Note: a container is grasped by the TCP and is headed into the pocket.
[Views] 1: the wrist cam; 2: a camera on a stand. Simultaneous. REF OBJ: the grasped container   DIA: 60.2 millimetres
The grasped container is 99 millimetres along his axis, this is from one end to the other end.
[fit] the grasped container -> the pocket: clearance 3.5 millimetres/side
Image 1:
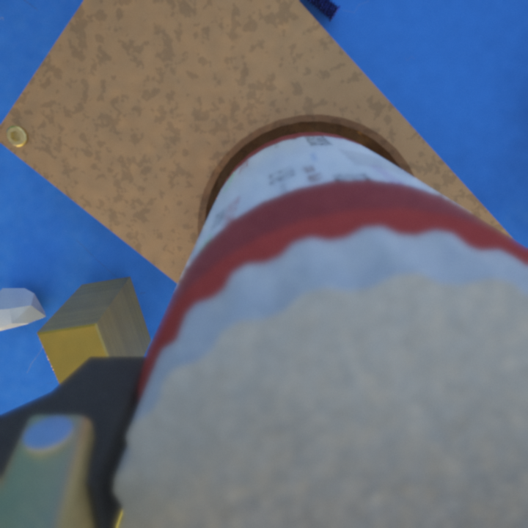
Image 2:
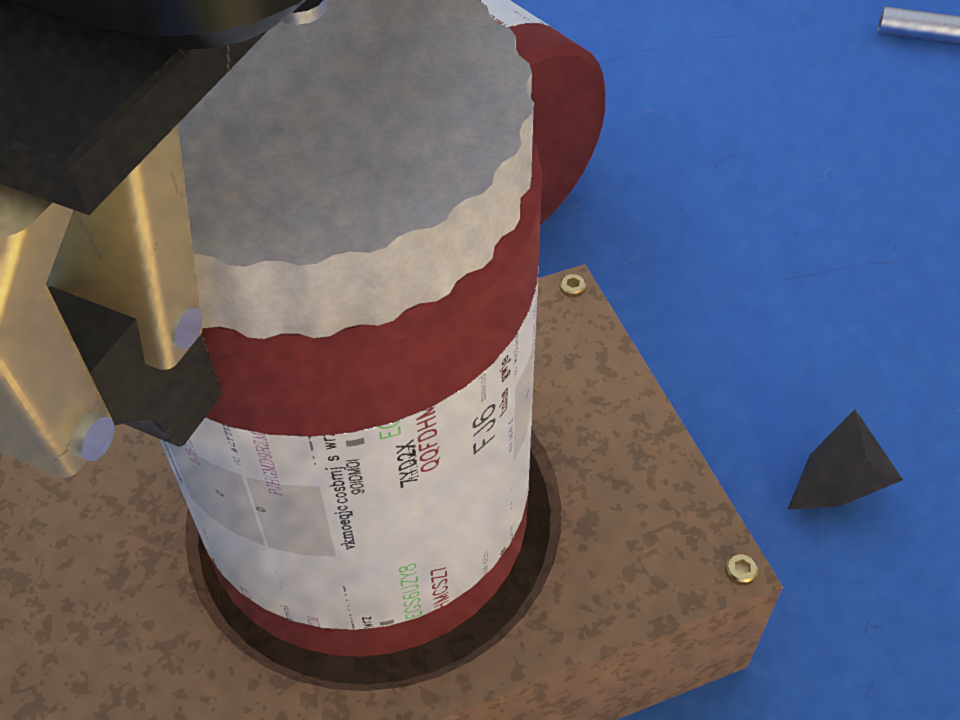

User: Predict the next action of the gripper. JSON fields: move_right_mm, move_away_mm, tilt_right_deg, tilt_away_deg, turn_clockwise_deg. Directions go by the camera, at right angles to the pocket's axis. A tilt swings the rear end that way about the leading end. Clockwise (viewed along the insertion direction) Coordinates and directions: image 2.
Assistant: {"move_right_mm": 1.0, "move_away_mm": 0.0, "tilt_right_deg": 0, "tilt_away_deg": 0, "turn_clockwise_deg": 0}
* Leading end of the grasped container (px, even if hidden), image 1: [308, 230]
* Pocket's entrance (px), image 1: [309, 233]
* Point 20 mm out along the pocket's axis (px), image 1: [316, 255]
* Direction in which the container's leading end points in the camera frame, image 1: [0.01, -0.38, 0.92]
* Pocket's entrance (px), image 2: [374, 509]
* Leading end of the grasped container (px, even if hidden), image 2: [368, 509]
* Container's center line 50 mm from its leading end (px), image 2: [340, 345]
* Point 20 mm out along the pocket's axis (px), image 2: [364, 451]
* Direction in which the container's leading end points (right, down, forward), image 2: [0.01, 0.61, 0.79]
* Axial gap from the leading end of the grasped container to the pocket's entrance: 0.2 mm
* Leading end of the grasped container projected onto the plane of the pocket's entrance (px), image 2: [368, 510]
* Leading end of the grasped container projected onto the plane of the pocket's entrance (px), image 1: [308, 230]
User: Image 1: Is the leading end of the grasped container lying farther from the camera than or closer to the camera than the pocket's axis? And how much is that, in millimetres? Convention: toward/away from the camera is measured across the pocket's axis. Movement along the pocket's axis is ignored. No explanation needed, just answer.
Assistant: Closer, 1.0 mm
